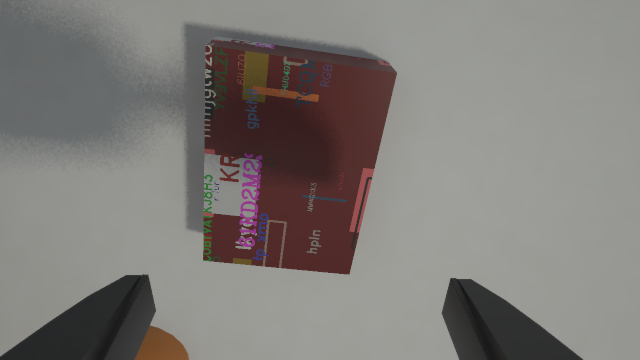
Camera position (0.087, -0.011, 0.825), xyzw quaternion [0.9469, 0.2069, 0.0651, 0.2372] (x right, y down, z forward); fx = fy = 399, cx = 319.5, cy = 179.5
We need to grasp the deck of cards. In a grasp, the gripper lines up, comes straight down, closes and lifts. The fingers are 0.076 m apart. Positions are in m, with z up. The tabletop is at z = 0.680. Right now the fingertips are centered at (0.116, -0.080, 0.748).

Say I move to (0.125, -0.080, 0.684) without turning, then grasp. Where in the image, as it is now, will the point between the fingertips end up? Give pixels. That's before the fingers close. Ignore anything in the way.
(323, 184)

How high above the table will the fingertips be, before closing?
0.004 m

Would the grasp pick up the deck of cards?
No
